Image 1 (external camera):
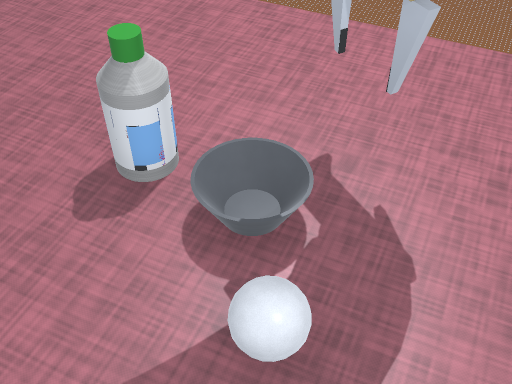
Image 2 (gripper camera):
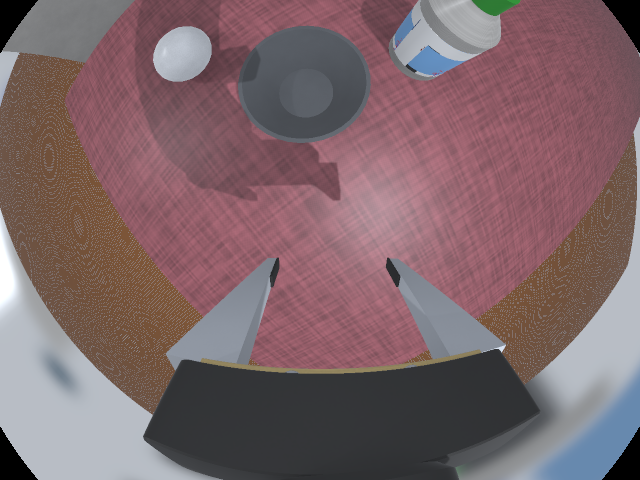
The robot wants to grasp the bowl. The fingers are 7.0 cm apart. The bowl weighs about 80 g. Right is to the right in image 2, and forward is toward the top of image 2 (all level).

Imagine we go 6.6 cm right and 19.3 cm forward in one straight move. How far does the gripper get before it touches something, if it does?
About 16.1 cm
